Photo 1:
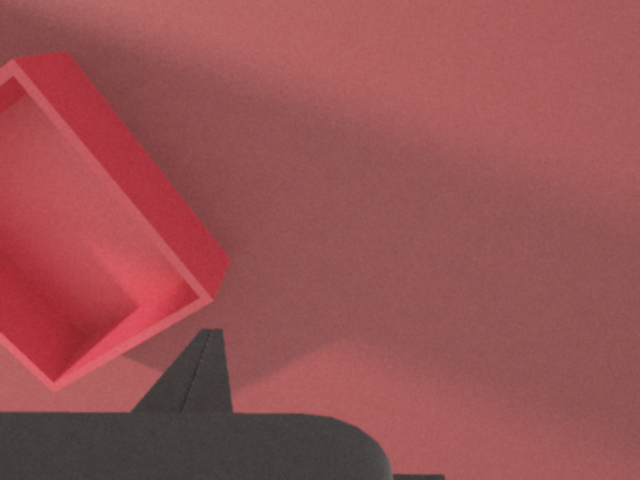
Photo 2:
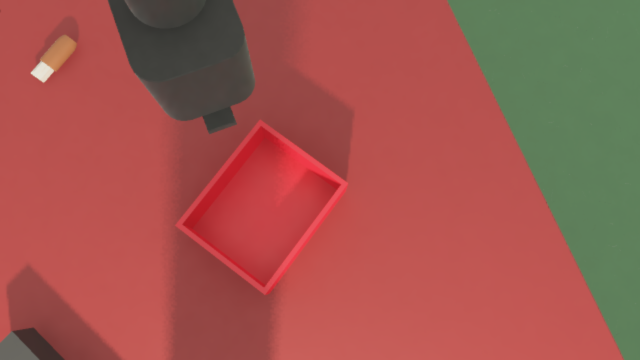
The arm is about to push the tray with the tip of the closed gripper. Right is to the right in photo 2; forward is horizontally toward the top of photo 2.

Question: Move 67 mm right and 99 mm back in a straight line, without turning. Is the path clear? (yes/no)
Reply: yes
